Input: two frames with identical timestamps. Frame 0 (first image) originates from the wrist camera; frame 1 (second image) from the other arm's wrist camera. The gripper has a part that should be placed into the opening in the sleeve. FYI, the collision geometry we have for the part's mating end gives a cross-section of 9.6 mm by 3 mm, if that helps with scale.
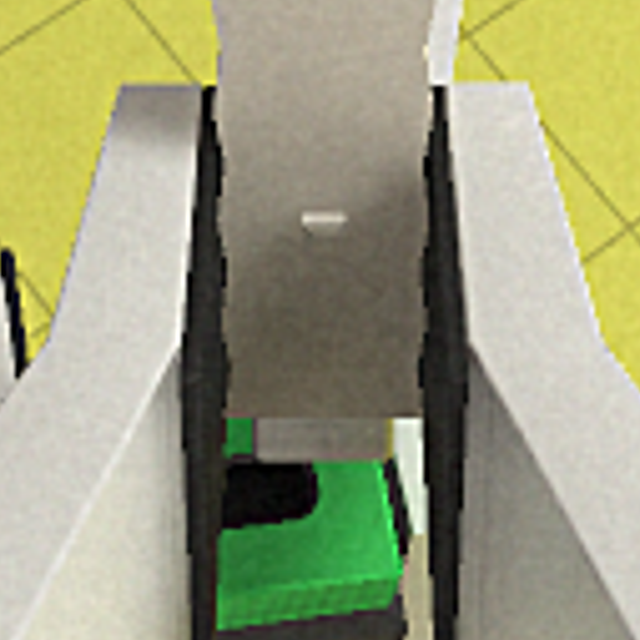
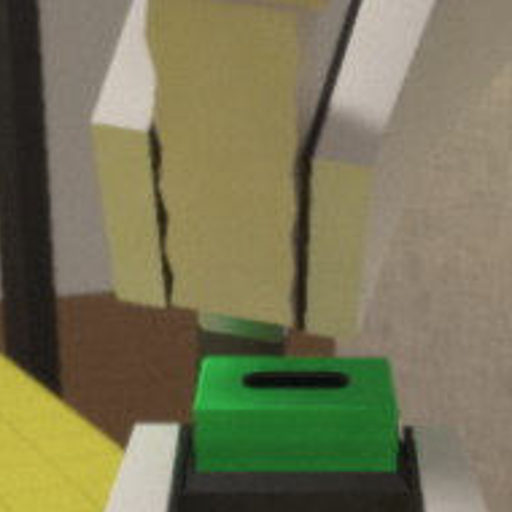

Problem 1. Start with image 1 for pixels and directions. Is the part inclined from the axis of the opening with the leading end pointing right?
yes
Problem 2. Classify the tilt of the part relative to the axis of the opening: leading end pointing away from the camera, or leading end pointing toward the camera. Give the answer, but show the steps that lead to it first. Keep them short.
Leading end at (323, 448)
30 mm back along its center line: (323, 65)
If it were straight, that would be at (387, 251)
The difference has a component of 193.5 px away from the camera
At about 15.11 px/mm, that's 193.5 / 15.11 = 12.8 mm
Its tail end leans asin(12.8 / 30) = 25° that way, so its leading end points toward the camera
Answer: toward
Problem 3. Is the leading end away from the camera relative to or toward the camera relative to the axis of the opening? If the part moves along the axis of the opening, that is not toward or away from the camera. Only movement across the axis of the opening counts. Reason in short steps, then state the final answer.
Image 1: leading end at (323, 448), opening at (232, 491)
Image 2: leading end at (243, 326), opening at (296, 380)
Let g be the gap along the axis, d the offset away from image 1's camera, and s the offset to the right in image 1
s ≈ 5.2 mm
In image 1 it looks 4.3 mm out along the axis: 0.35 g + 0.93 d - 0.04 s = 4.3
In image 2 it looks 5.8 mm out along the axis: 0.93 g - 0.34 d + 0.15 s = 5.8
Solving: g = 6.3 mm, d = 2.5 mm
Answer: away
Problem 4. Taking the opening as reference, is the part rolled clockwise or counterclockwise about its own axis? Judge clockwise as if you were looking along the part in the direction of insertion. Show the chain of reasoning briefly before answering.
Across its leading end, its midline runs from (256, 448) to (391, 448)
Matched to the opening, that would run from (257, 457) to (389, 438)
So it's rolled about 12° clockwise
Answer: clockwise
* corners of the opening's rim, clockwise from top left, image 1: (150, 472), (304, 452), (315, 511), (159, 531)
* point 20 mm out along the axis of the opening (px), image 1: (259, 379)
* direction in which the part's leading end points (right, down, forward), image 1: [0.01, 0.81, 0.58]
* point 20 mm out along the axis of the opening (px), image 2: (296, 196)
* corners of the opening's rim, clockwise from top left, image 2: (247, 372), (345, 372), (346, 387), (246, 387)
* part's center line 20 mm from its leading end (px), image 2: (239, 180)
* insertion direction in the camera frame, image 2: [0.00, 0.87, 0.49]
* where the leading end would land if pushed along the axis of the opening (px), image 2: (244, 380)
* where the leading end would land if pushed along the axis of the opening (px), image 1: (313, 480)
